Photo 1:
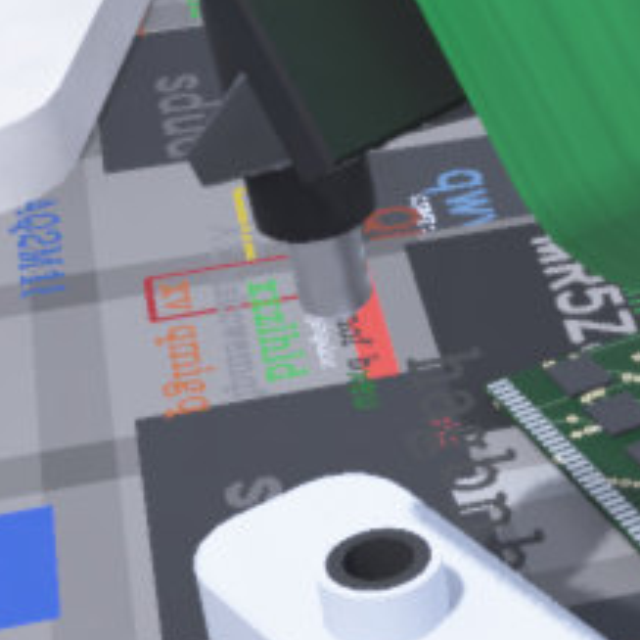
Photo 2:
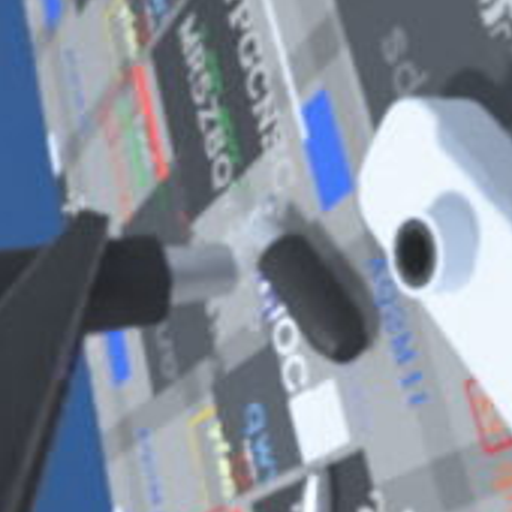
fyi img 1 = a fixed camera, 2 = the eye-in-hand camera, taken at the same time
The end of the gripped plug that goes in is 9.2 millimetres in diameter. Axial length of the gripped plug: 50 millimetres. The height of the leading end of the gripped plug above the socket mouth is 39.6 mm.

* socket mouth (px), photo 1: [378, 559]
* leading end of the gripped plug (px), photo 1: [338, 305]
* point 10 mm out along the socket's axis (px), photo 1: [369, 498]
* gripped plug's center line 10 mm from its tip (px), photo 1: [322, 237]
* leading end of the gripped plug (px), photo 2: [232, 267]
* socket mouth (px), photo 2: [414, 253]
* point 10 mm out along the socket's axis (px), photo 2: [372, 256]
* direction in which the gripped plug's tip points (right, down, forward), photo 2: [0.80, -0.06, 0.59]
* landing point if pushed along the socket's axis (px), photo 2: [414, 253]
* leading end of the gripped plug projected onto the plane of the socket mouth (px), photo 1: [378, 559]
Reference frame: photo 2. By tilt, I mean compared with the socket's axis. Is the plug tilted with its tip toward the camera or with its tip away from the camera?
It's tilted 3° with its tip toward the camera.
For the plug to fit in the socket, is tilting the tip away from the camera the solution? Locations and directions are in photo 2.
Yes
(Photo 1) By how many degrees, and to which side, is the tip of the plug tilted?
4° to the right
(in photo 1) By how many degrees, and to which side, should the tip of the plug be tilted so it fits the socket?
4° to the left
